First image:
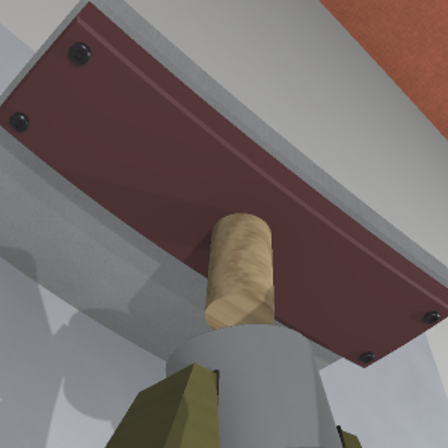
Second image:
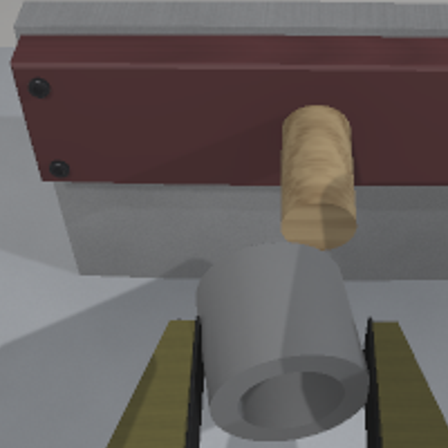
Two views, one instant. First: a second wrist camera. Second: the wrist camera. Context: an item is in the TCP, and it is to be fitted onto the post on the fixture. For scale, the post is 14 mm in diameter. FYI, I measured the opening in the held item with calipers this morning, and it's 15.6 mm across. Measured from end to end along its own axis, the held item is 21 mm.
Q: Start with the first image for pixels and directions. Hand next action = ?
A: Tilt the item's back end 10 degrees left and 4 degrees towards the camera, pivoting on its leading end. Shift the item 12.9 mm away from the camera. Then guide it straight on.
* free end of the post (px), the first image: [239, 317]
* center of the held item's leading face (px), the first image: [239, 363]
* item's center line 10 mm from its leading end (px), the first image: [249, 415]
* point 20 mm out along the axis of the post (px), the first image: [238, 397]
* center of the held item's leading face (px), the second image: [269, 290]
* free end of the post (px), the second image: [318, 227]
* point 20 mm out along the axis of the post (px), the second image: [321, 318]
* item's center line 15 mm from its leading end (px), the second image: [284, 367]
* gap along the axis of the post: 21.0 mm
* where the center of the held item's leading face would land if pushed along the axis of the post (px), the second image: [271, 192]
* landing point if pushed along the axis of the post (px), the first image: [241, 274]
